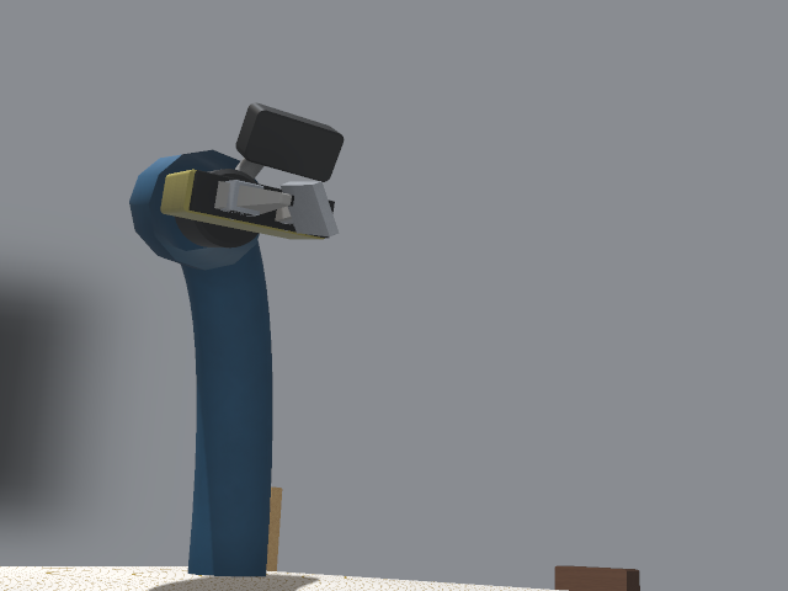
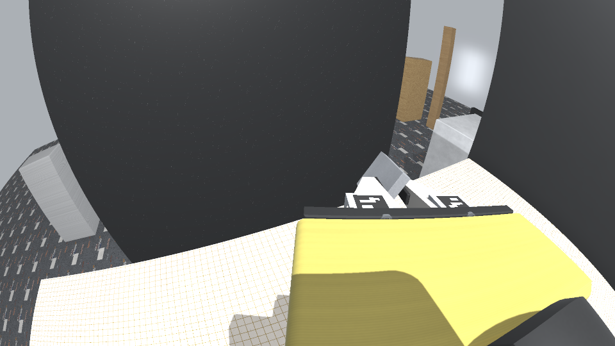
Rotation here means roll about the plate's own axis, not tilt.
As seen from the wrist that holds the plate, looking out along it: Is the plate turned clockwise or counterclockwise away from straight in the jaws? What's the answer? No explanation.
clockwise

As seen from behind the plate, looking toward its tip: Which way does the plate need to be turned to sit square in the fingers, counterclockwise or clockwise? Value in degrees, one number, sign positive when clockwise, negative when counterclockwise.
-32

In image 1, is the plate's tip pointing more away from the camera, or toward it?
toward

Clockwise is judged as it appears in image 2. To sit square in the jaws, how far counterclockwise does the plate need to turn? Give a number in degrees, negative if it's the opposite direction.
32
